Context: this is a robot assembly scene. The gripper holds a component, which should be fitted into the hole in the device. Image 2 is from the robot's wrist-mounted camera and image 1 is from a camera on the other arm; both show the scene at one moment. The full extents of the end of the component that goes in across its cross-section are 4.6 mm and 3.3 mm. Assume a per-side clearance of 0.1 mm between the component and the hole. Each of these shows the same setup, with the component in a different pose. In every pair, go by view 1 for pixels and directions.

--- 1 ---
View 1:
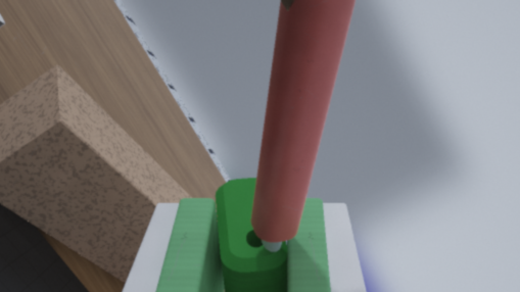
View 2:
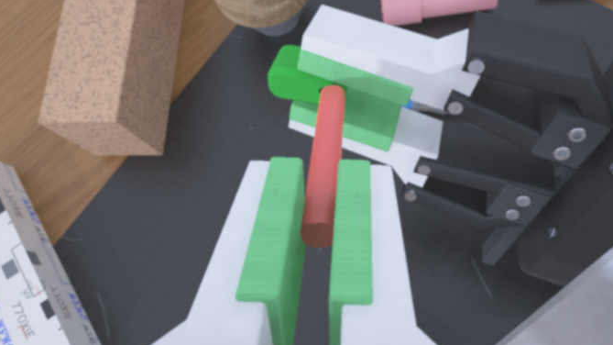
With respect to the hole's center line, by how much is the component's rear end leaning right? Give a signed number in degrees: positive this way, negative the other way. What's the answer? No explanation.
7.4

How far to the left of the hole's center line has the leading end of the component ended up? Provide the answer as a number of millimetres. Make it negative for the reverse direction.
-3

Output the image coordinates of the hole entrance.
(255, 238)

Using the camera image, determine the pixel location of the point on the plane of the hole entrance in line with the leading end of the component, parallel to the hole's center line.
(271, 248)

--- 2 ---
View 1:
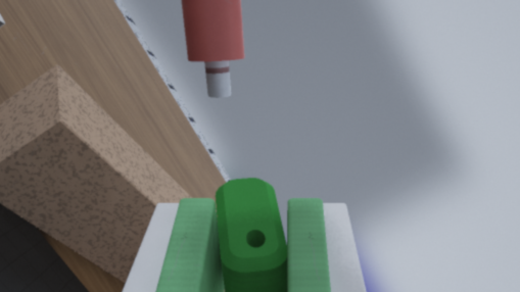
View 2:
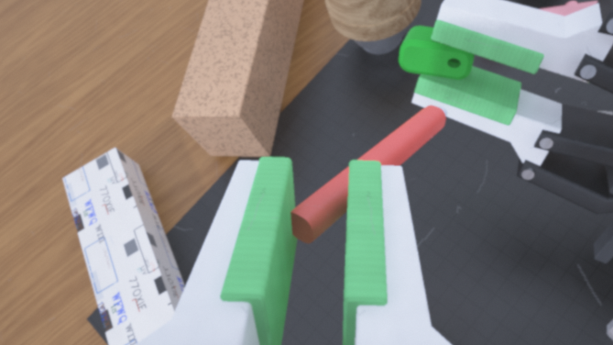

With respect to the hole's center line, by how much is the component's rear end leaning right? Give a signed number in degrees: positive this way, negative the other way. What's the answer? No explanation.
-0.5

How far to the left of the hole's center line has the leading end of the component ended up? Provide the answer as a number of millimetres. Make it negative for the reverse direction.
4

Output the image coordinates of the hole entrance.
(255, 238)

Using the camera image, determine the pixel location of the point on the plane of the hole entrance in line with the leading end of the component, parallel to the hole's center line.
(233, 241)

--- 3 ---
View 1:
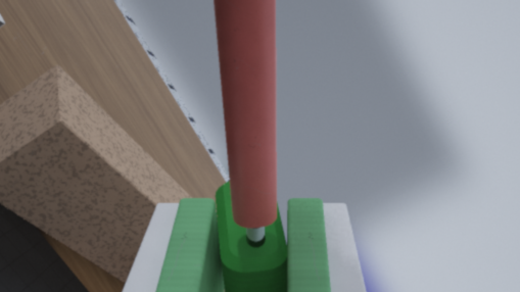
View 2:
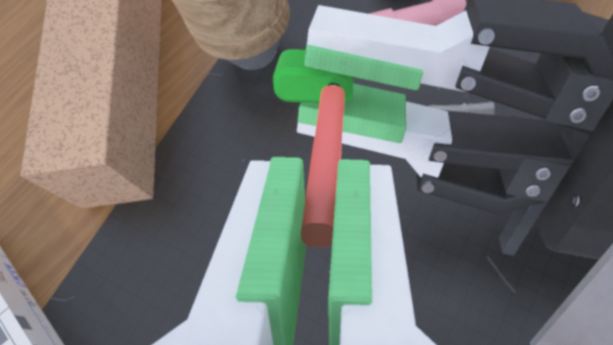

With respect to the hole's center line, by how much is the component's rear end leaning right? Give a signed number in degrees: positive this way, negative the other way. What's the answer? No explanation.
0.0

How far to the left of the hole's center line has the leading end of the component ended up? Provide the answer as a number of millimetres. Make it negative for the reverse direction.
0

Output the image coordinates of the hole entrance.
(255, 238)

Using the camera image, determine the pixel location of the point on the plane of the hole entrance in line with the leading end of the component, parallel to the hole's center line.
(255, 238)
